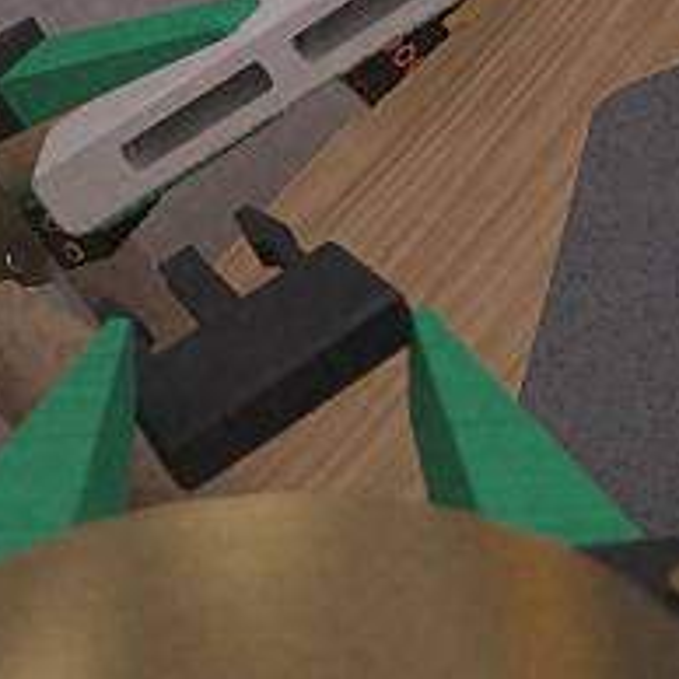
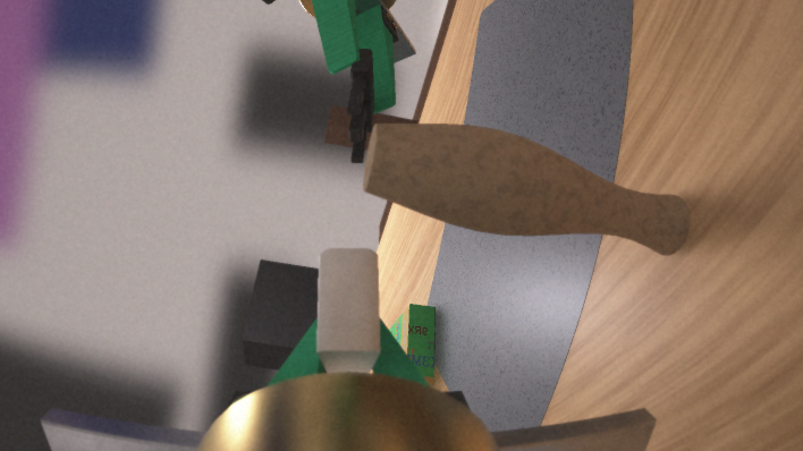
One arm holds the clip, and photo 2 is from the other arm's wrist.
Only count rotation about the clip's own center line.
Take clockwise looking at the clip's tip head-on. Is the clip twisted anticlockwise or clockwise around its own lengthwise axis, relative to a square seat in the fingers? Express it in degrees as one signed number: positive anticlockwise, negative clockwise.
-27
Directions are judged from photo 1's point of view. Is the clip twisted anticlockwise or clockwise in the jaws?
anticlockwise
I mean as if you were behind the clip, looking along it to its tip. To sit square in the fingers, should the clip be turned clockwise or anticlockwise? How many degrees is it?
clockwise, 27 deg
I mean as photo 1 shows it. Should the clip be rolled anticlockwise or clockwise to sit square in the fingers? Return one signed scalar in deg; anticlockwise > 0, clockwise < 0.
-27
